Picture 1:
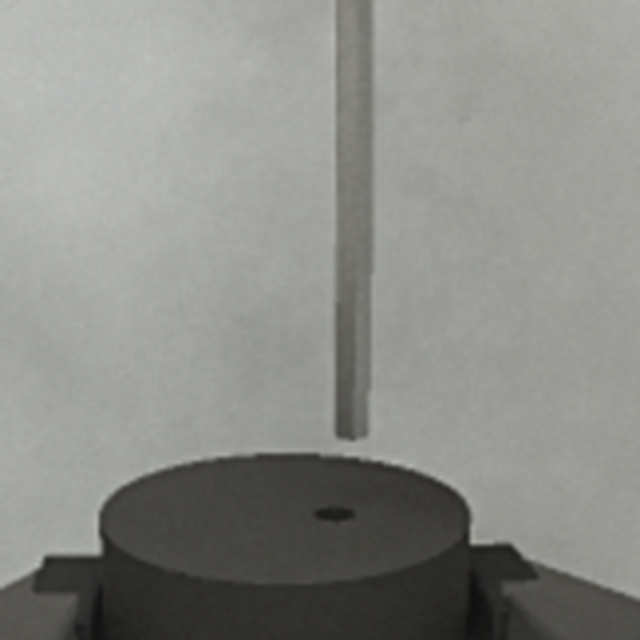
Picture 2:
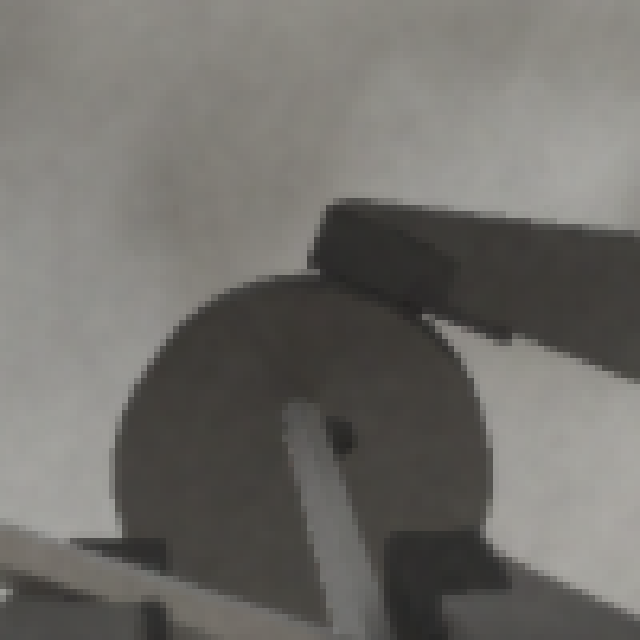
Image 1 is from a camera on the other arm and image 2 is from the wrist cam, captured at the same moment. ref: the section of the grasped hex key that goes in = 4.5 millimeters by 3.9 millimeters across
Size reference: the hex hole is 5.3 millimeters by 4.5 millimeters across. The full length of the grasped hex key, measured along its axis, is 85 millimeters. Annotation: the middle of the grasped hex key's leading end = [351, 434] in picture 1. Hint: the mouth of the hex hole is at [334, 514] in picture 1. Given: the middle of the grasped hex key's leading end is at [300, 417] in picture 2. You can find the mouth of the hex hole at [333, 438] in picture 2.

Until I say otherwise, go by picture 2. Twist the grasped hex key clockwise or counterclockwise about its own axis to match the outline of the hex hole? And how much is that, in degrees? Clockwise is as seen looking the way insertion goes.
Can't tell exactly from this view: somewhere between 10 degrees clockwise and 27 degrees counterclockwise. I'd look again from closer, or from another side.
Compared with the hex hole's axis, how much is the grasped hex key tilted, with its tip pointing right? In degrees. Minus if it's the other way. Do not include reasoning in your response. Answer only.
-6
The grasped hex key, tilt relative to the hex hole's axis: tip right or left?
left
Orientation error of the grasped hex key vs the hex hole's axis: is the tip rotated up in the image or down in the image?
up
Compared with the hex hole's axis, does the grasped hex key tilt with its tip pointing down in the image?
no
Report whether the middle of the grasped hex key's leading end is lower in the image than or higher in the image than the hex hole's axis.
higher
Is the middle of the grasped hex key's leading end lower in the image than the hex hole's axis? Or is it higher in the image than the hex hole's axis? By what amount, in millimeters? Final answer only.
higher, 3.8 mm
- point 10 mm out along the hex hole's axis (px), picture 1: [335, 429]
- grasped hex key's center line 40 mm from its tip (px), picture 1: [354, 86]
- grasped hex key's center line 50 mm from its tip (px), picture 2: [337, 547]
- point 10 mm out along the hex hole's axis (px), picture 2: [331, 455]
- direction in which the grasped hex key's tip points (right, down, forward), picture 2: [-0.04, 0.00, 1.00]
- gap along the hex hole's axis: 8.0 mm
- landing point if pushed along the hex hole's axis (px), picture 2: [302, 404]
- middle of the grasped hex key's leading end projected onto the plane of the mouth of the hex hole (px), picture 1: [350, 499]
